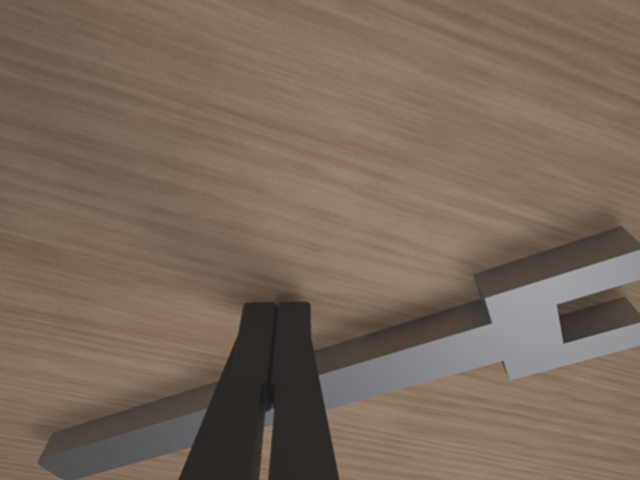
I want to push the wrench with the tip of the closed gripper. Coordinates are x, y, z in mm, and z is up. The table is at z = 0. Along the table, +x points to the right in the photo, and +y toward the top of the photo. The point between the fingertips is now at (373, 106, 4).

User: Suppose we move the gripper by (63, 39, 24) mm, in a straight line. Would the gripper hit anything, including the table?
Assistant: No

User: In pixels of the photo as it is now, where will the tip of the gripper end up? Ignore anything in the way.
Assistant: (627, 244)

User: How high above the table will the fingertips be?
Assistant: 28 mm

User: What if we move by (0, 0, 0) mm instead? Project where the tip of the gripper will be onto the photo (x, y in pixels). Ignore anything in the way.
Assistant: (278, 314)

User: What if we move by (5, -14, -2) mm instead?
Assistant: (297, 346)

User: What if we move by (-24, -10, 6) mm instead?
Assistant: (189, 359)

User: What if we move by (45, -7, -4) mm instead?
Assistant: (438, 322)

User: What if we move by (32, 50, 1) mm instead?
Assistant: (424, 135)
